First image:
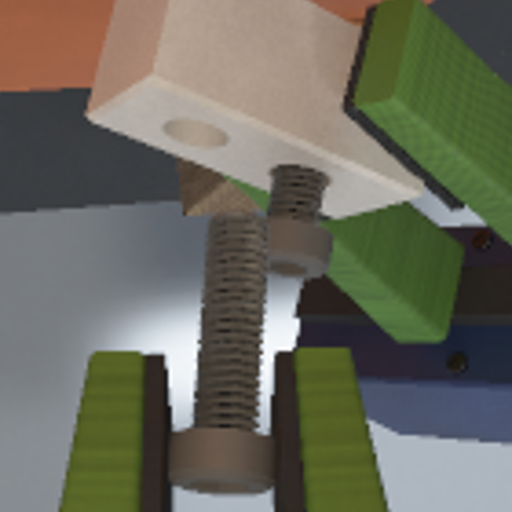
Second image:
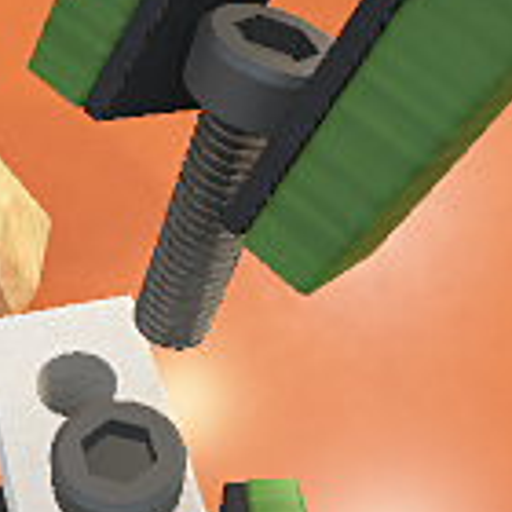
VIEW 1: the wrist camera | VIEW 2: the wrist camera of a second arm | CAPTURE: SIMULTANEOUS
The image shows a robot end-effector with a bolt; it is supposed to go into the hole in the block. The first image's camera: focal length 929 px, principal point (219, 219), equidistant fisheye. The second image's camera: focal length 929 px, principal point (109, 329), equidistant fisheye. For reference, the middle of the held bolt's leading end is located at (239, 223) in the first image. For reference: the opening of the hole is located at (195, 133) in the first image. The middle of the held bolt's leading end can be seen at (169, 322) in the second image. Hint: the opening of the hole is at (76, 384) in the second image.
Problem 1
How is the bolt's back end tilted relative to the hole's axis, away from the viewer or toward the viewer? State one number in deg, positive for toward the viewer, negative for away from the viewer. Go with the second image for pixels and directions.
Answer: -4
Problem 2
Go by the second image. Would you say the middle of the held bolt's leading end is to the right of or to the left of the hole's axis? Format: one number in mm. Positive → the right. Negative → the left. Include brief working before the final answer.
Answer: Tip at (169, 322), hole at (76, 384)
Gap along the axis ≈ 13.2 mm
Pushed straight in, it lands at (161, 398)
Its miss has a component of 86.0 px to the right
Scale that way ≈ 8.94 px/mm
Offset = 86.0 / 8.94 = 9.6 mm
Final answer: 9.6
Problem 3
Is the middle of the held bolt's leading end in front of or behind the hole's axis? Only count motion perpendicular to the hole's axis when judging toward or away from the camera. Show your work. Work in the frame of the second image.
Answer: The second image: tip at (169, 322), hole at (76, 384)
The first image: tip at (239, 223), hole at (195, 133)
Let g be the gap along the axis, d the offset away from the second image's camera, and s the offset to the right in the second image
s ≈ 9.6 mm
In the second image it looks 5.9 mm out along the axis: 0.59 g + 0.8 d - 0.06 s = 5.9
In the first image it looks 9.9 mm out along the axis: 0.93 g - 0.26 d - 0.28 s = 9.9
Solving: g = 13.1 mm, d = -1.6 mm
Final answer: in front
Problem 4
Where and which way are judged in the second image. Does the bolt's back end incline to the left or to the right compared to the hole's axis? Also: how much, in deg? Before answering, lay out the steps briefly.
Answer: Tip at (169, 322)
30 mm back along its center line: (264, 71)
If it were straight, that would be at (193, 73)
The difference has a component of 73.8 px to the right
At about 12.63 px/mm, that's 73.8 / 12.63 = 5.8 mm
Its back end leans asin(5.8 / 30) = 11° that way, so its tip points to the left
Final answer: right, 11°
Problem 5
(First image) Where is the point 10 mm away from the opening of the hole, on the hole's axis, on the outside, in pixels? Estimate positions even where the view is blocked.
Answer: (181, 202)
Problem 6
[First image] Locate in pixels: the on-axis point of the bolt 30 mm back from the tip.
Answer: (222, 459)
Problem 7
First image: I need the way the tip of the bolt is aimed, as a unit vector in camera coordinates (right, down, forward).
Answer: [0.07, -0.88, 0.46]
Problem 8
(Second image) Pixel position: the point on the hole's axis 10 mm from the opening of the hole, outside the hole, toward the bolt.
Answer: (75, 327)
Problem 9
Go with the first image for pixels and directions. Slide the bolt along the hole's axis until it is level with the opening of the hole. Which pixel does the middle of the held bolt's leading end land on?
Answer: (256, 128)
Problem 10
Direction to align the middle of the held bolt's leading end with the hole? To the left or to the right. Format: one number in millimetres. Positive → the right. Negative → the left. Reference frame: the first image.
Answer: -7.9
